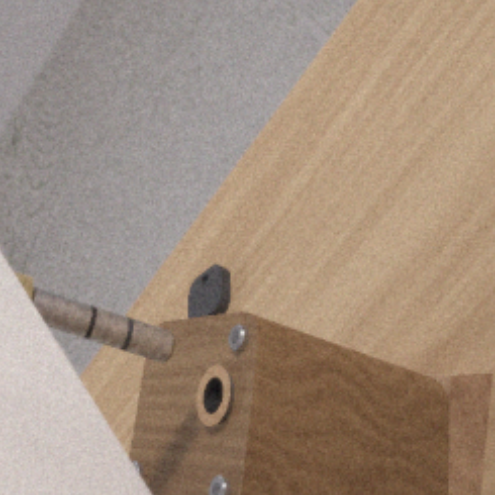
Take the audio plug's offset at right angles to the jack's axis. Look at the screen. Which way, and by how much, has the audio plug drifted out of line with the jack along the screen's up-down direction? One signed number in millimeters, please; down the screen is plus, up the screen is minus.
-5.8 mm

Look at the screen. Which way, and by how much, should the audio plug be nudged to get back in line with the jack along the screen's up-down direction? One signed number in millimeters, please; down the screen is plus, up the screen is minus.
+5.8 mm

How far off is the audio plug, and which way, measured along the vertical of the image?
5.8 mm toward the top

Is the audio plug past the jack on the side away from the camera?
Yes

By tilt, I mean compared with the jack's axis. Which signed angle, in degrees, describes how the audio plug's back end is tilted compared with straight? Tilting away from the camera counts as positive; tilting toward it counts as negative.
+8°

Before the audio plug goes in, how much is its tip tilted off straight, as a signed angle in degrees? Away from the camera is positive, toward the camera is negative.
-8°
